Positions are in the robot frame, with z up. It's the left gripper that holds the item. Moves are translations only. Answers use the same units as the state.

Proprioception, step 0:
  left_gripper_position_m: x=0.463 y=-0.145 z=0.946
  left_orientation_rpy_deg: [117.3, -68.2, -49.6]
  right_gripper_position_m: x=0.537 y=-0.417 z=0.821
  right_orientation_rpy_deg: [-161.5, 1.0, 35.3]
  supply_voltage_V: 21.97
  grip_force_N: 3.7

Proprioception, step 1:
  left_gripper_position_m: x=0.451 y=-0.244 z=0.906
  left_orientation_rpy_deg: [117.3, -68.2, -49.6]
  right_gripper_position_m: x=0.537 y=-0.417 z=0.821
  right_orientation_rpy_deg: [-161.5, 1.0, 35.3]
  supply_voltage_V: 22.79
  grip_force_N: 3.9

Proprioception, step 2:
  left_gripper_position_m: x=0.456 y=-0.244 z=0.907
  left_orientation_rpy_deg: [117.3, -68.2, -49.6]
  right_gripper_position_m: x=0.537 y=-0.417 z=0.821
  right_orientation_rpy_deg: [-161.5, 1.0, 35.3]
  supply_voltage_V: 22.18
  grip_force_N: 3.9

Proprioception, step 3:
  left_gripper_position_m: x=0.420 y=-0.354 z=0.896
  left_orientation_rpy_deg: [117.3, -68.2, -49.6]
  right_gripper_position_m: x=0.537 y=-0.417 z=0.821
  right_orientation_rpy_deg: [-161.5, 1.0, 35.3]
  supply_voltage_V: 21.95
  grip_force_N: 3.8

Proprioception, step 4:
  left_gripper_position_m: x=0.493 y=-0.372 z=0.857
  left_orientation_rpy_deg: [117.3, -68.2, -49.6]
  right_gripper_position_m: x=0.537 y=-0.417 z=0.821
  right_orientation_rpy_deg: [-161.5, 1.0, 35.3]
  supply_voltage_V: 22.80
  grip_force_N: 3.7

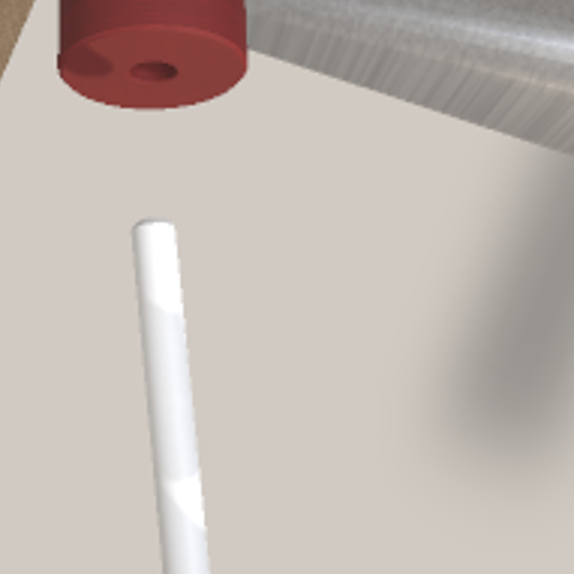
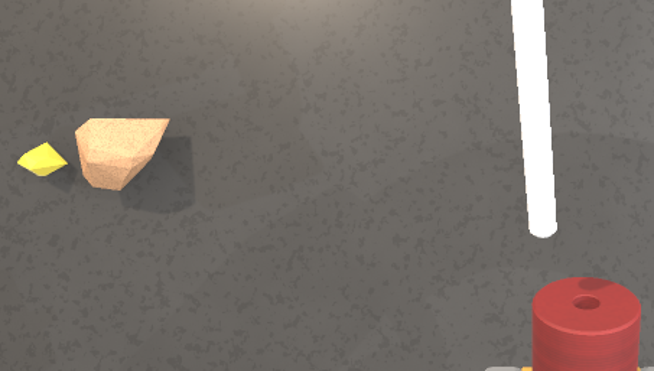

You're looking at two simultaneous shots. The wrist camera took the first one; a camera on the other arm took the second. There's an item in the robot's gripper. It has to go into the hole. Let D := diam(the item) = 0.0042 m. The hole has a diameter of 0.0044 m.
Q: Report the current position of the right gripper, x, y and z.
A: x=0.537 y=-0.417 z=0.821
